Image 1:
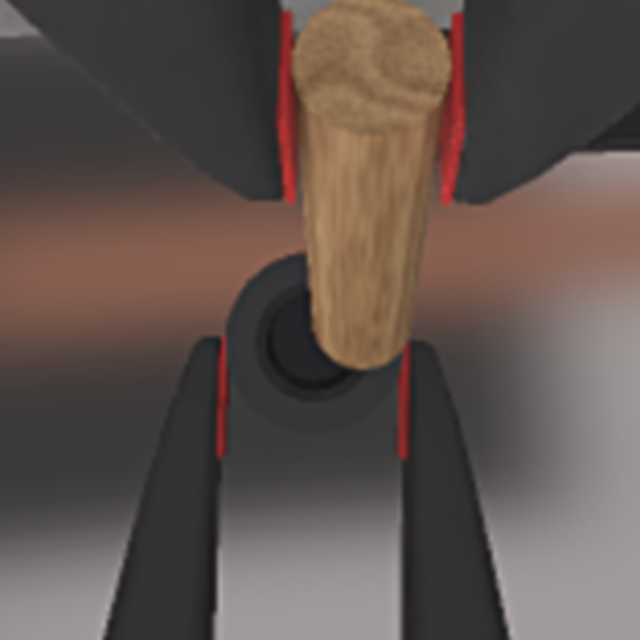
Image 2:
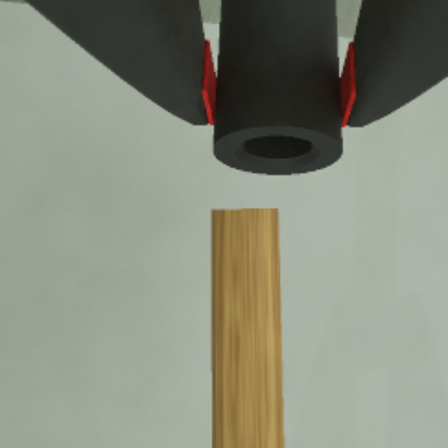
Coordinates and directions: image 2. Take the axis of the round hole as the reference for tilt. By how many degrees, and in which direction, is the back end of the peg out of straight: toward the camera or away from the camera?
16°, away from the camera
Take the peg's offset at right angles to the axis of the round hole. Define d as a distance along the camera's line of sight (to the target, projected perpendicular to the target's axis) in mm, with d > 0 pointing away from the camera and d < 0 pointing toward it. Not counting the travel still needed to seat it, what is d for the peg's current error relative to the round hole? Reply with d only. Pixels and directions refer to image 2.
4.1
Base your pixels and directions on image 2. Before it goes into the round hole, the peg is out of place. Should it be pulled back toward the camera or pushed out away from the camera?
Pulled back
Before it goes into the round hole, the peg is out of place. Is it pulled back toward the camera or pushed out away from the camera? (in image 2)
Pushed out
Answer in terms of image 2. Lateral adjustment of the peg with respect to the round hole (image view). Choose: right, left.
Right
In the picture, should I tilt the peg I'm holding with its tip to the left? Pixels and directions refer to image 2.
No
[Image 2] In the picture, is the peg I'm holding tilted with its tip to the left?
Yes
